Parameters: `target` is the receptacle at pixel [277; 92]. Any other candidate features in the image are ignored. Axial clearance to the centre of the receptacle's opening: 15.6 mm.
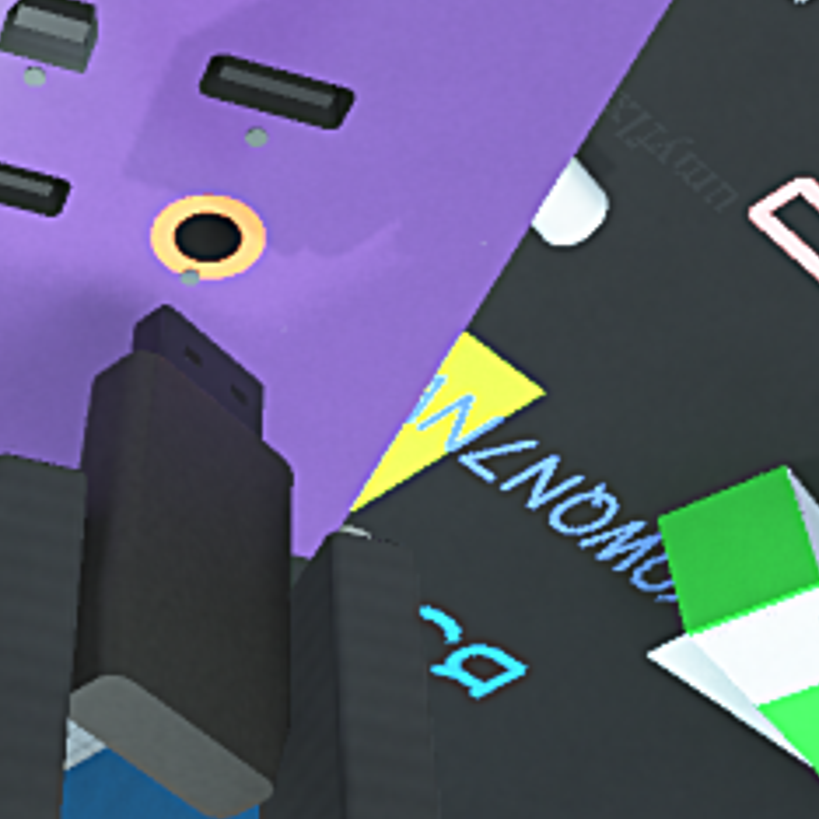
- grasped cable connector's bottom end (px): (199, 355)
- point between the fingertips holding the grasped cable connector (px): (176, 560)
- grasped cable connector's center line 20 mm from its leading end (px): (186, 524)
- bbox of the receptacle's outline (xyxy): [199, 54, 354, 129]
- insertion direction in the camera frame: [0.02, -0.62, 0.79]
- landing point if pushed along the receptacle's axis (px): (200, 237)
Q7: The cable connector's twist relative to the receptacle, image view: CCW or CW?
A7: CW
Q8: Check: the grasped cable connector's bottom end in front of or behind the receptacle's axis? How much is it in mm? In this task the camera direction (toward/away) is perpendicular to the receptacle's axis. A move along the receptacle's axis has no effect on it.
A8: 17.7 mm behind
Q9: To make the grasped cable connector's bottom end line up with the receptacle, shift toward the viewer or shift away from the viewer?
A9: toward
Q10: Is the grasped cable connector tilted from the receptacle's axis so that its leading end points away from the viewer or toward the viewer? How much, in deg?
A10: 5° away
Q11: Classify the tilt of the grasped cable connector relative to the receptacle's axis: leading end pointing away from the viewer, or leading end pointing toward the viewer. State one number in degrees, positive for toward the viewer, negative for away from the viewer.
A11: -5
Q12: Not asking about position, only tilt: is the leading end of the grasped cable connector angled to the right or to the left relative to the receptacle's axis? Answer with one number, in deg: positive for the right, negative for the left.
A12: 3
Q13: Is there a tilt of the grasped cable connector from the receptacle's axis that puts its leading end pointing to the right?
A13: yes
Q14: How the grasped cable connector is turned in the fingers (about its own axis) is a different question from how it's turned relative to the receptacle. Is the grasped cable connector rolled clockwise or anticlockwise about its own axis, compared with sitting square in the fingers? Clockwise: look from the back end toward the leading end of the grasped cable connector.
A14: clockwise
